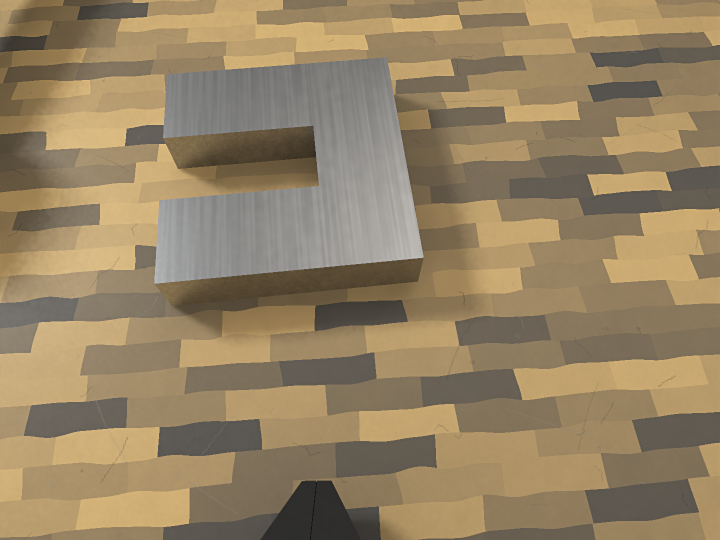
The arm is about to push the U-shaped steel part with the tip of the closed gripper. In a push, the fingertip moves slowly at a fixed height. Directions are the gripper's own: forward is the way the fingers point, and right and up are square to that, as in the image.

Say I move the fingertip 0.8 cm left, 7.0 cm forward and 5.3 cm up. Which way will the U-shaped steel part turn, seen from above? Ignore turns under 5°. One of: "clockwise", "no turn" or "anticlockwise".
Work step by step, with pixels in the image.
The push goes from (318, 498) to (299, 212).
In the image, it goes mostly up.
The center of mass is at (296, 172). Projected to the push's height, it's at (297, 176).
The push's line passes through the center of mass.
Pushing up, through the center of mass, slides it with almost no turn.
Answer: no turn

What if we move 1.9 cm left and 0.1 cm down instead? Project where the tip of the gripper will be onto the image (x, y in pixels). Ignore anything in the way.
(246, 501)
